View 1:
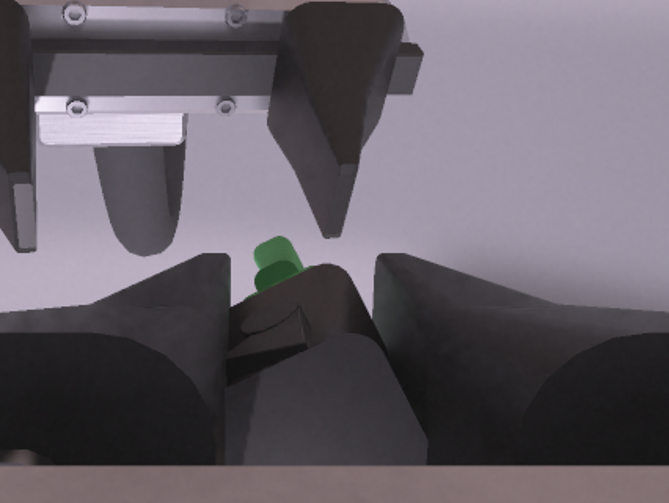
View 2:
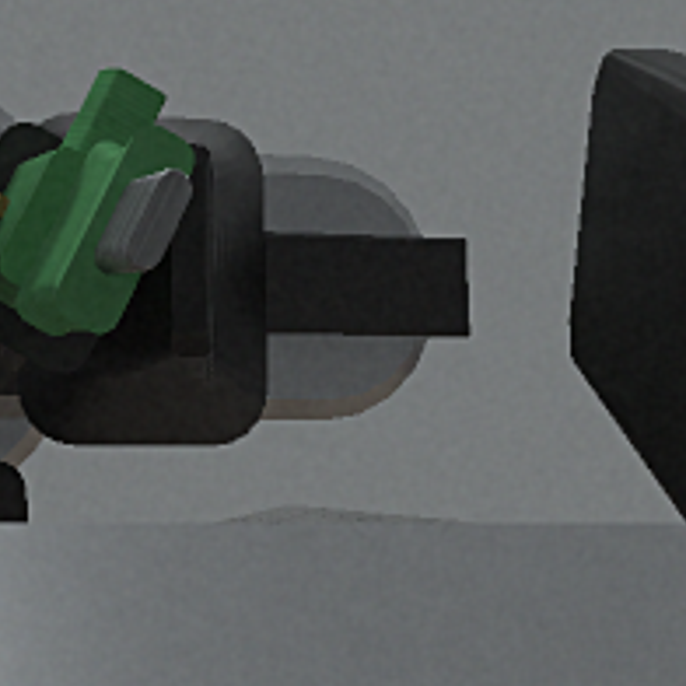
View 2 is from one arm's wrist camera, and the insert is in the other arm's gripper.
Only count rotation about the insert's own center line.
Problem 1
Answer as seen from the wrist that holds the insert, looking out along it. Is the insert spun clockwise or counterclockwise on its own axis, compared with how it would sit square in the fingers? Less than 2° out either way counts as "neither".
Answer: Counterclockwise
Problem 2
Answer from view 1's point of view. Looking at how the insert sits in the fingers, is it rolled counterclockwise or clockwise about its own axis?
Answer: Counterclockwise
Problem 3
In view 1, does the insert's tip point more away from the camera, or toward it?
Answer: Away
